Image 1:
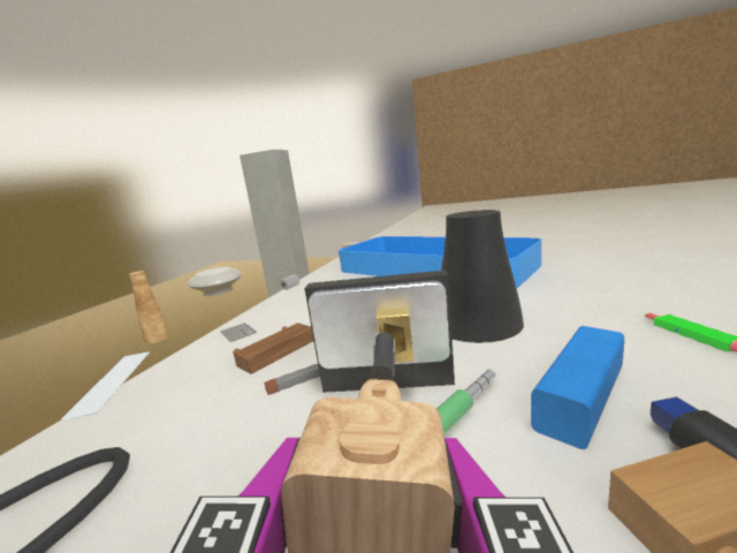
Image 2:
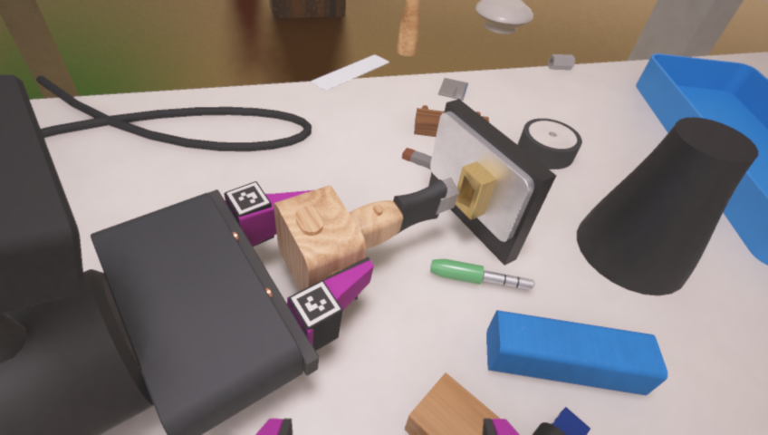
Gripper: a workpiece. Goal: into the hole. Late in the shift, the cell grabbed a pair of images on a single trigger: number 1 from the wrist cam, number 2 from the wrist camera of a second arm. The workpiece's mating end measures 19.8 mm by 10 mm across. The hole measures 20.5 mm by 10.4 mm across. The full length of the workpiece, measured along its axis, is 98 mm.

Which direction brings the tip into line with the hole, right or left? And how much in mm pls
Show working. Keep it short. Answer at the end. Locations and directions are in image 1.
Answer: Tip at (385, 349), hole at (395, 339)
Gap along the axis ≈ 5.4 mm
Pushed straight in, it lands at (385, 344)
Its miss has a component of 9.3 px left
Scale that way ≈ 1.9 px/mm
Offset = 9.3 / 1.9 = 4.9 mm
=> Right, 4.9 mm
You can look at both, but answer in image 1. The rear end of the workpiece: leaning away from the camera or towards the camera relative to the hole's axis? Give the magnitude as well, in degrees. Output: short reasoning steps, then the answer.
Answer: Tip at (385, 349)
50 mm back along its center line: (379, 415)
If it were straight, that would be at (380, 413)
The difference has a component of 2.4 px away from the camera
At about 2.24 px/mm, that's 2.4 / 2.24 = 1.1 mm
Its rear end leans asin(1.1 / 50) = 1° that way, so its tip points towards the camera
=> Away, 1°
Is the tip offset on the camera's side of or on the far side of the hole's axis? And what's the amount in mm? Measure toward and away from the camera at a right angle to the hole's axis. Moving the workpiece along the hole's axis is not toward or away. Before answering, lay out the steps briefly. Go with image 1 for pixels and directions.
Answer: Image 1: tip at (385, 349), hole at (395, 339)
Image 2: tip at (452, 194), hole at (466, 193)
Let g be the gap along the axis, d the offset away from image 1's camera, and s the offset to the right in image 1
s ≈ -4.9 mm
In image 1 it looks 5.3 mm out along the axis: 0.44 g + 0.9 d + 0.03 s = 5.3
In image 2 it looks 7.5 mm out along the axis: 0.81 g + 0.51 d - 0.28 s = 7.5
Solving: g = 5.4 mm, d = 3.4 mm
=> Far side, 3.4 mm
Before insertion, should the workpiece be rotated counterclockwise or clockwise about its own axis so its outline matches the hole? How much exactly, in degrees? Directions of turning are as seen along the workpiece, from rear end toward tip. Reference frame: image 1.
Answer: Counterclockwise, 7°
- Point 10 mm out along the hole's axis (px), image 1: (395, 348)
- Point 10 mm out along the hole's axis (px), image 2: (452, 199)
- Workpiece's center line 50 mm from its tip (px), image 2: (377, 223)
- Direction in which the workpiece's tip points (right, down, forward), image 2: [0.86, -0.33, 0.40]
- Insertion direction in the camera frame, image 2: [0.85, -0.32, 0.42]
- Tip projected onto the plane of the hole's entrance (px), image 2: (459, 191)
